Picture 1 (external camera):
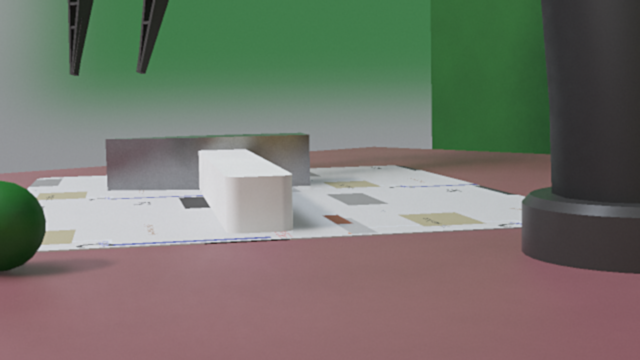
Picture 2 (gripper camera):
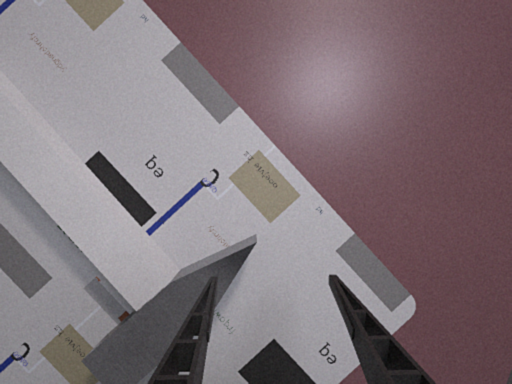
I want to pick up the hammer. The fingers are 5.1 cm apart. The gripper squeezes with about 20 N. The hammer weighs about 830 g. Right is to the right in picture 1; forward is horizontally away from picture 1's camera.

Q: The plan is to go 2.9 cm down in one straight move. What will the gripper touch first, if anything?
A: Nothing
